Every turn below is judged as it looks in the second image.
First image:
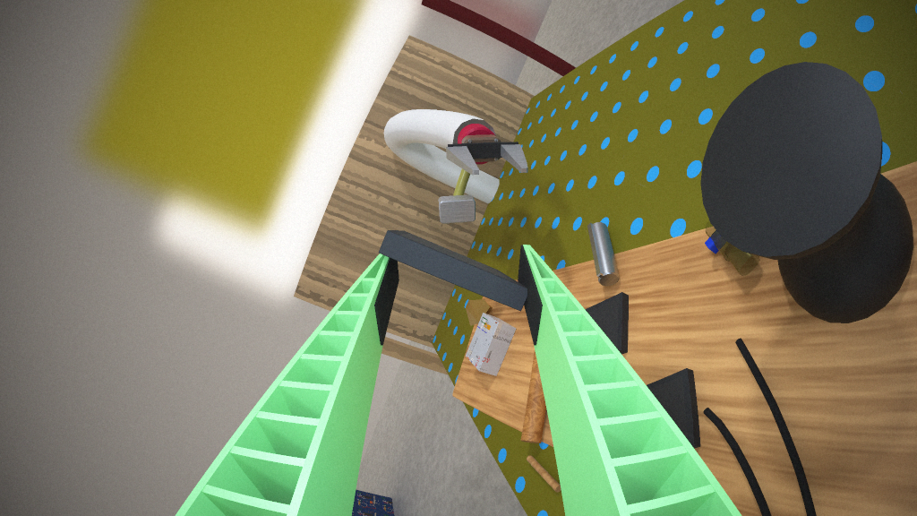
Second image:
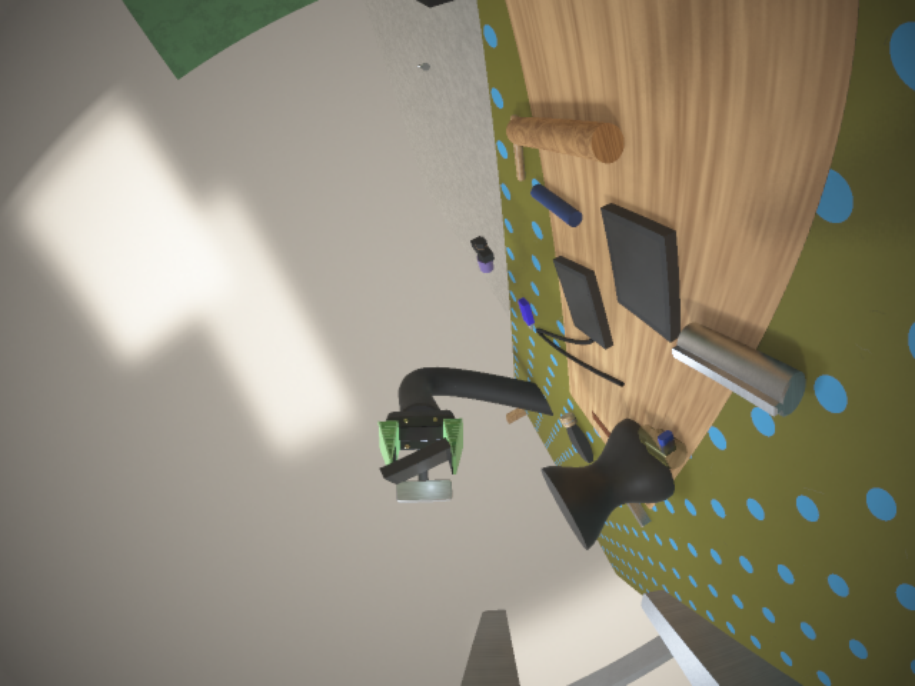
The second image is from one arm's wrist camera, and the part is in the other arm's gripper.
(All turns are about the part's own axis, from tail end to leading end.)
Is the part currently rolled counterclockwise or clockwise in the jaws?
counterclockwise

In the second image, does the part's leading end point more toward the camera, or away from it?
toward
